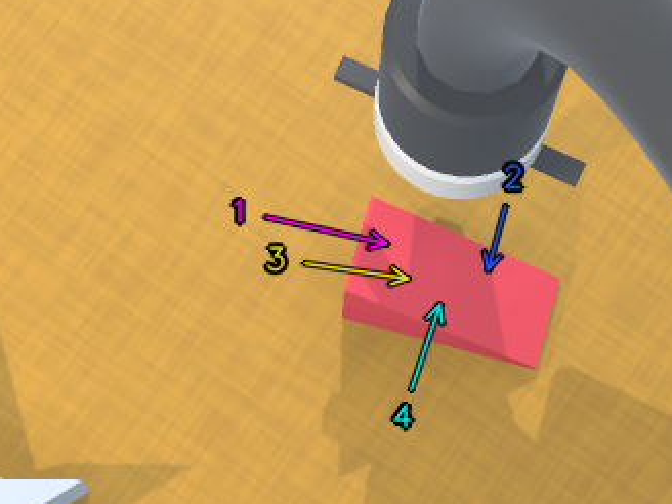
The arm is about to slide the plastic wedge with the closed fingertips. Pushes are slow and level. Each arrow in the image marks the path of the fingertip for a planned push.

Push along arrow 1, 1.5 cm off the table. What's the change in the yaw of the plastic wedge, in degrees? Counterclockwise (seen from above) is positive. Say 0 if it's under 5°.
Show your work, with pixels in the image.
The push goes from (265, 217) to (386, 243).
In the image, it goes mostly right.
The center of mass is at (424, 281).
The push's line passes above the center of mass.
Pushing right, above the center of mass, turns it clockwise.
Answer: -14
